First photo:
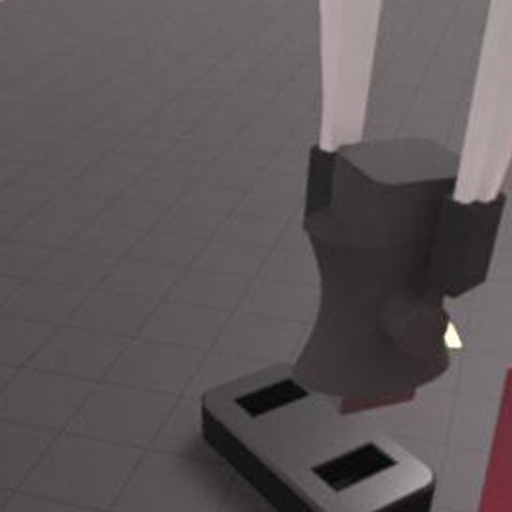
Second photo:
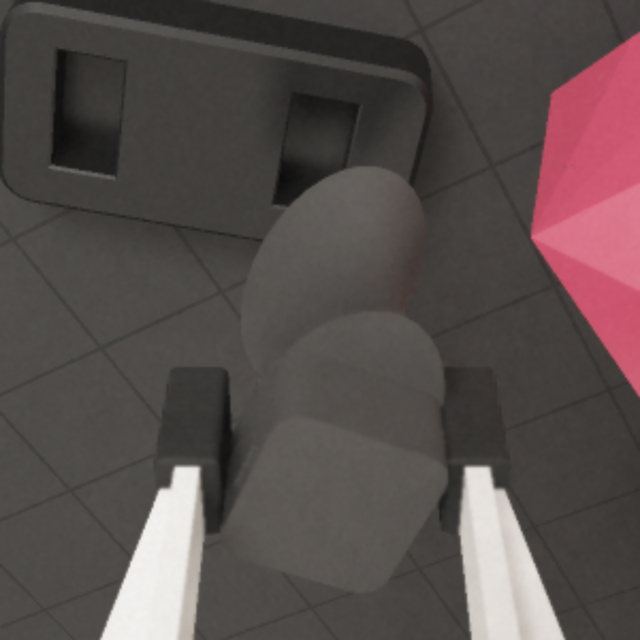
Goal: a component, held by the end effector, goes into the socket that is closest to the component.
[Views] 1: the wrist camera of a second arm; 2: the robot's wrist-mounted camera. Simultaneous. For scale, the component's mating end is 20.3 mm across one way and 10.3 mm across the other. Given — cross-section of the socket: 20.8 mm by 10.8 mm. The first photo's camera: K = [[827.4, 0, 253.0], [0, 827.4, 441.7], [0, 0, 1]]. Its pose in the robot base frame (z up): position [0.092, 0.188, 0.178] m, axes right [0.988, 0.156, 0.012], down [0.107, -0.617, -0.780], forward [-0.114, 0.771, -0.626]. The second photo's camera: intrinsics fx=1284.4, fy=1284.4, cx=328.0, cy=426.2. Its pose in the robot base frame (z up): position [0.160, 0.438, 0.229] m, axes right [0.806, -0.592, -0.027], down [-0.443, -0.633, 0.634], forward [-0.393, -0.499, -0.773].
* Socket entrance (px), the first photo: (354, 465)
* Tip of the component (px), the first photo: (367, 396)
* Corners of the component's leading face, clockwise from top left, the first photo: (323, 392), (391, 378), (411, 400), (341, 415)
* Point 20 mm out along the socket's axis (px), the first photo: (361, 405)
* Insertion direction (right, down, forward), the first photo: [-0.01, 0.78, 0.63]
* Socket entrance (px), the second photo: (315, 157)
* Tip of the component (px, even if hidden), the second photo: (331, 253)
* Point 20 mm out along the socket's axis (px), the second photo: (311, 218)
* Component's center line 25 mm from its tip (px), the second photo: (331, 346)
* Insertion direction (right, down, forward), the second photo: [0.03, -0.63, 0.77]
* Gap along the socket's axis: 25.8 mm
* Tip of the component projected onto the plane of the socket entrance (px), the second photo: (335, 172)
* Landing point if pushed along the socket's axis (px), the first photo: (357, 476)
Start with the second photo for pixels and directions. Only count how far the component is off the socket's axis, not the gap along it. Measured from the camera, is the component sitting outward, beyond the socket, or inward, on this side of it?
Outward
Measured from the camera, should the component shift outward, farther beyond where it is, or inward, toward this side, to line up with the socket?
Inward
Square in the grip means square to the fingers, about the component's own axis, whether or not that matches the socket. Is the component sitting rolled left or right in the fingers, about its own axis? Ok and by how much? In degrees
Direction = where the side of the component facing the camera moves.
23 degrees right
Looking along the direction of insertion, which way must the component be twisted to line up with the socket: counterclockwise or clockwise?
counterclockwise
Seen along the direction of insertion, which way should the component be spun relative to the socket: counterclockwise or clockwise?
It should be spun counterclockwise.
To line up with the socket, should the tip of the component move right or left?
Left
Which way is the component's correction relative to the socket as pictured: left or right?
Left
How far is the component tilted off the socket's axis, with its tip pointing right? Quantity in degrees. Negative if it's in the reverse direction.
-2
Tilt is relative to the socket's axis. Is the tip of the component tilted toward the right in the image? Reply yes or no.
no
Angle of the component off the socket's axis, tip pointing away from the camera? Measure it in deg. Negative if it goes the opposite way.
+1
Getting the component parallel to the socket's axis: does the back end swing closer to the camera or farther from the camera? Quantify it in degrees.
1 degree farther
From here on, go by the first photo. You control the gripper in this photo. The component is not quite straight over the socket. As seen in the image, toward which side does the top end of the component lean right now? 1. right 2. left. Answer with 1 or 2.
1
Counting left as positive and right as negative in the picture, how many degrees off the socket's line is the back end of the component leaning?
-2°
